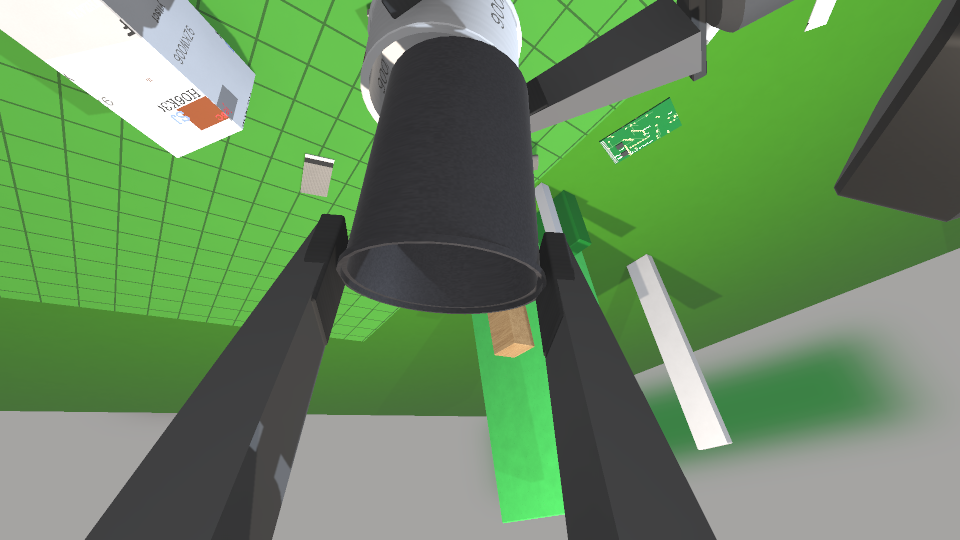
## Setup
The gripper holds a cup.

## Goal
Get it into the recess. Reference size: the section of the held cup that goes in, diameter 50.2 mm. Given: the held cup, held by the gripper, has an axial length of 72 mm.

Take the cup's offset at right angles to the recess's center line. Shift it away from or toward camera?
Away
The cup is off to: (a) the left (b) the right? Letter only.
b
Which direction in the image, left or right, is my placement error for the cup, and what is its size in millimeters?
Right, 7 mm
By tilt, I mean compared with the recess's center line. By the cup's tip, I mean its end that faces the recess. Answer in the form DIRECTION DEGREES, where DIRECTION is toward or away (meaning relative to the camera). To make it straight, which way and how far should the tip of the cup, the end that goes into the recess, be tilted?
away 4
